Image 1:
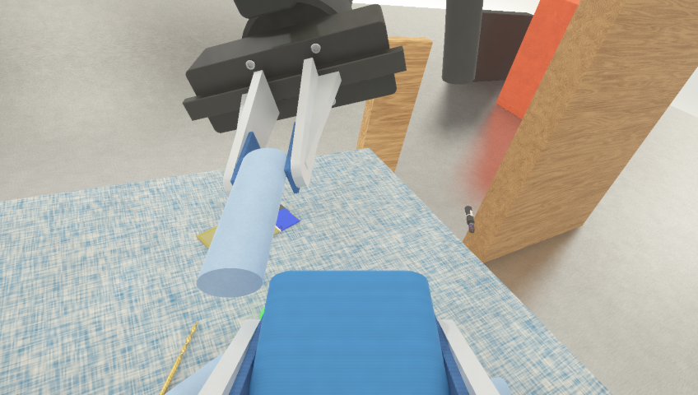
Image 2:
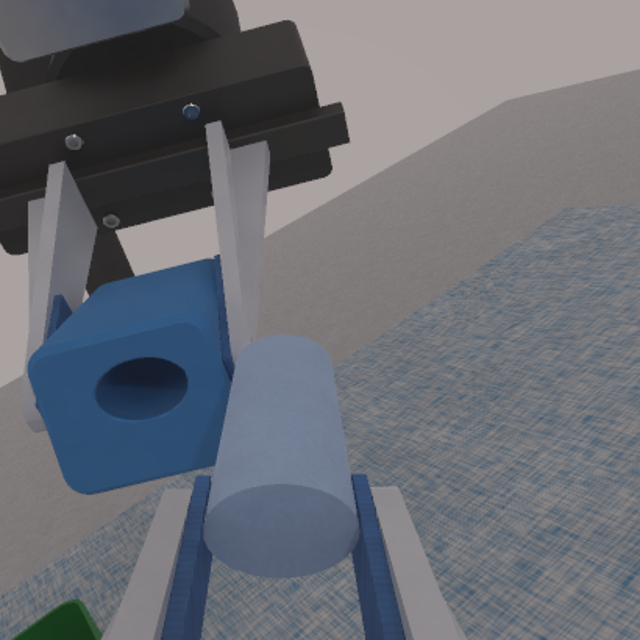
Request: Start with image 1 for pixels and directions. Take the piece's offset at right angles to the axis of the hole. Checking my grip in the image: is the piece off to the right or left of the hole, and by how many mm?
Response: Left, 27 mm

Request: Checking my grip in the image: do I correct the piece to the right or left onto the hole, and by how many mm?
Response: Right, 27 mm

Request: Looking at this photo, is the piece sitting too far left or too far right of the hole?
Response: It's sitting too far left.

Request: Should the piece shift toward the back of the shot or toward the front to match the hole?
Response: Toward the front

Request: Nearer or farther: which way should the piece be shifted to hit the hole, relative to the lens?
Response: Nearer
